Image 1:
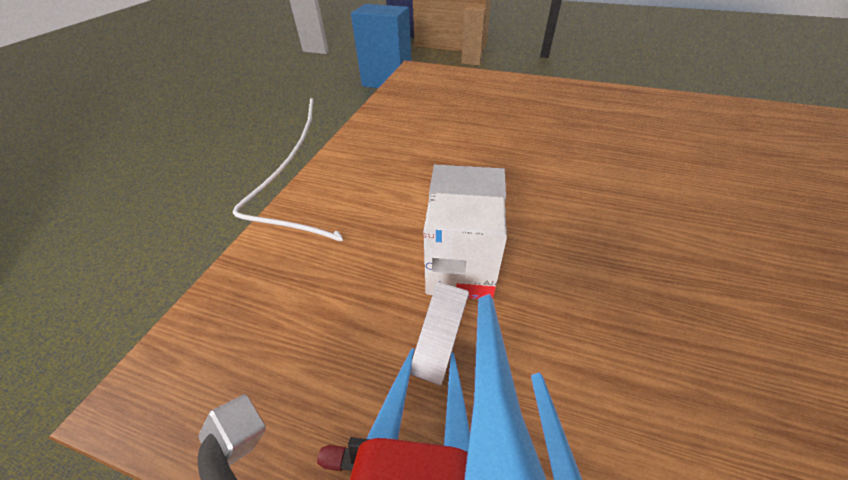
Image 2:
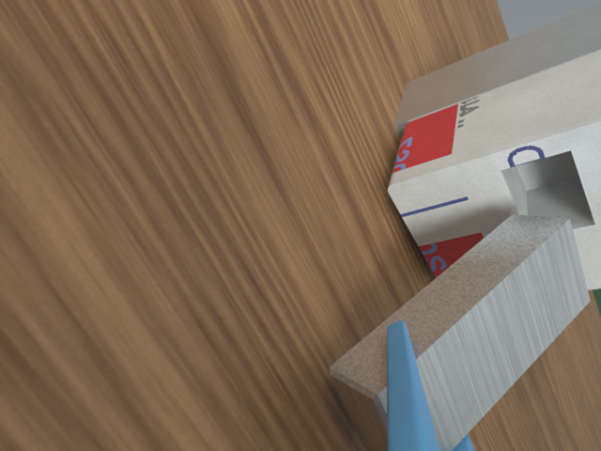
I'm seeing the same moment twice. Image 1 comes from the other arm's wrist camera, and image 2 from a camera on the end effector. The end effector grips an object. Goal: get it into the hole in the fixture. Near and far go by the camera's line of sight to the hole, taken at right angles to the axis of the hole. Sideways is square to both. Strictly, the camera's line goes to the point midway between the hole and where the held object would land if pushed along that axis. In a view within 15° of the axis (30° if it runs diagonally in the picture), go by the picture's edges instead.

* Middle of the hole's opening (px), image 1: (448, 266)
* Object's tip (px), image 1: (453, 287)
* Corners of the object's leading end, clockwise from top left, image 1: (438, 281), (467, 290), (467, 292), (440, 283)
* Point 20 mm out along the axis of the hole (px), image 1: (447, 282)
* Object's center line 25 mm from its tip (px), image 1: (445, 312)
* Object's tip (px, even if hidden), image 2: (552, 255)
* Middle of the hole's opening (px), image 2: (548, 197)
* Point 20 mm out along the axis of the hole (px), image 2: (552, 234)
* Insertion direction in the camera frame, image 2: [0.29, -0.64, 0.71]
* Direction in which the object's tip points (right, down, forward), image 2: [0.76, -0.49, 0.42]
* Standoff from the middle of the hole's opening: 23.2 mm
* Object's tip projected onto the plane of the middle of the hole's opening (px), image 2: (547, 211)
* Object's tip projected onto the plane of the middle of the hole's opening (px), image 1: (454, 267)
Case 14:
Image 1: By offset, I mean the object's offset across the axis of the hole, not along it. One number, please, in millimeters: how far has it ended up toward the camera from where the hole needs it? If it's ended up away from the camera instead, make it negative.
-1.7 mm
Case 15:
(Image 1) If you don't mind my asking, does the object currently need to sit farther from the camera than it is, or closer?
closer
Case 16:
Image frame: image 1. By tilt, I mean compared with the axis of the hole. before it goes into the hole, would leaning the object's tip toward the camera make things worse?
yes
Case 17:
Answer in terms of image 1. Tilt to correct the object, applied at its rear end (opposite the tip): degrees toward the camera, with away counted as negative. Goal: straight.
31°
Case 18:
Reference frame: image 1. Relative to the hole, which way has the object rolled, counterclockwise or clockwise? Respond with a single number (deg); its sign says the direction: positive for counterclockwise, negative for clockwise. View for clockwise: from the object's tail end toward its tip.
0
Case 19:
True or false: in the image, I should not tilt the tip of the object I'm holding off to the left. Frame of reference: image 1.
False
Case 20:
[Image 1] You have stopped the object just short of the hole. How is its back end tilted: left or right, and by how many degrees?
Left, 12°
